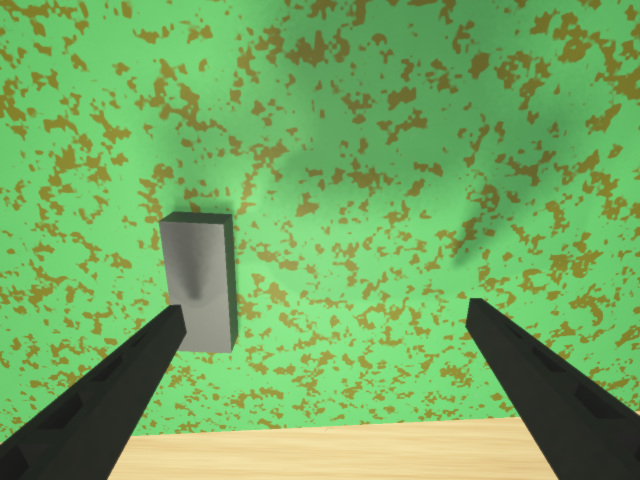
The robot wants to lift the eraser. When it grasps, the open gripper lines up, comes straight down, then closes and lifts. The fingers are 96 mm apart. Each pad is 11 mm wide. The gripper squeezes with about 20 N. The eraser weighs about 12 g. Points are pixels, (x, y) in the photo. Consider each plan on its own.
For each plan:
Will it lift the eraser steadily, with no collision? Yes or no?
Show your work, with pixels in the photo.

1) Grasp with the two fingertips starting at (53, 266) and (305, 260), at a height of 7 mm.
Way in: clear.
The fingers overlap it by 6 mm from their tips.
Width at the pads: 22 mm
Once gripped, the pads press on it head-on.
Weight: about 12 g
Center of mass: (203, 285), 10 mm horizontally from the middle of where it's gripped
The pads can hold that.
Answer: Yes

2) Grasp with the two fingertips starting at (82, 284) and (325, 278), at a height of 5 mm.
Way in: clear.
The fingers overlap it by 7 mm from their tips.
Width at the pads: 22 mm
Once gripped, the pads press on it head-on.
Weight: about 12 g
Center of mass: (203, 285), 1 mm horizontally from the middle of where it's gripped
The pads can hold that.
Answer: Yes

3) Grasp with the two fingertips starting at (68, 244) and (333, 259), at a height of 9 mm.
Way in: clear.
The fingers overlap it by 3 mm from their tips.
Width at the pads: 21 mm
Once gripped, the pads press on it head-on.
Weight: about 12 g
Center of mass: (203, 285), 16 mm horizontally from the middle of where it's gripped
The pads can hold that.
Answer: Yes

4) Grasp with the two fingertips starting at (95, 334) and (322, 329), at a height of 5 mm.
Way in: clear.
The fingers overlap it by 7 mm from their tips.
Width at the pads: 22 mm
Once gripped, the pads press on it head-on.
Weight: about 12 g
Center of mass: (203, 285), 24 mm horizontally from the middle of where it's gripped
The pads can hold that.
Answer: Yes

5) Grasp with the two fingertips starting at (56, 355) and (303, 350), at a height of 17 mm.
Way in: clear.
Between the pads: nothing. They close 5 mm short of it.
Answer: No

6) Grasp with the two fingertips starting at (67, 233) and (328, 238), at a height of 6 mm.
Way in: clear.
The fingers overlap it by 6 mm from their tips.
Width at the pads: 22 mm
Once gripped, the pads press on it head-on.
Weight: about 12 g
Center of mass: (203, 285), 20 mm horizontally from the middle of where it's gripped
The pads can hold that.
Answer: Yes
